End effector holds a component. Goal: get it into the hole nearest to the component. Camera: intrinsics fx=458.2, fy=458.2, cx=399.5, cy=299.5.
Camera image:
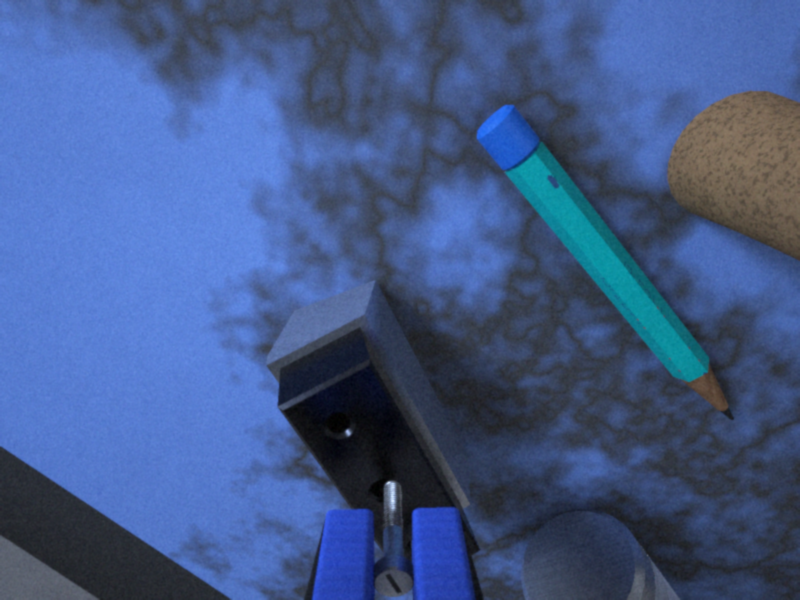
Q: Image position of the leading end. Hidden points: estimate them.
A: (392, 487)

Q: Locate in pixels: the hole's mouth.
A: (382, 490)

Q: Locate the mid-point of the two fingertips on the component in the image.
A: (393, 545)

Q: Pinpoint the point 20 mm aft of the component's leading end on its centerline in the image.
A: (393, 565)

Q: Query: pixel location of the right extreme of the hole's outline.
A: (393, 487)

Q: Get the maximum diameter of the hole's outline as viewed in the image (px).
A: 23 px

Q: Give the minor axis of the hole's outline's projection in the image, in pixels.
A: 17 px

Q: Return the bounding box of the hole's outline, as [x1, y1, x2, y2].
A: [371, 481, 393, 499]

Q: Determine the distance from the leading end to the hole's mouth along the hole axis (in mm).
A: 2.0 mm

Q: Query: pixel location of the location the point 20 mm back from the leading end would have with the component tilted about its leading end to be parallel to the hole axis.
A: (412, 564)

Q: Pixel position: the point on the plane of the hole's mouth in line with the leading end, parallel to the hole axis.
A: (391, 481)

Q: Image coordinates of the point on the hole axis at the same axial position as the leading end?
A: (383, 497)

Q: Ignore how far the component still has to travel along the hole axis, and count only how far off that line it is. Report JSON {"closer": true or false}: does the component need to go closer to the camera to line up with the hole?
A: {"closer": false}

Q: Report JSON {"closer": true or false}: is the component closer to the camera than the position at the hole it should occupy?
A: {"closer": true}

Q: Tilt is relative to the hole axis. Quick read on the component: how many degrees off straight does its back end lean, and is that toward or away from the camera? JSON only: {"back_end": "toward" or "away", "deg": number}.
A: {"back_end": "toward", "deg": 2}
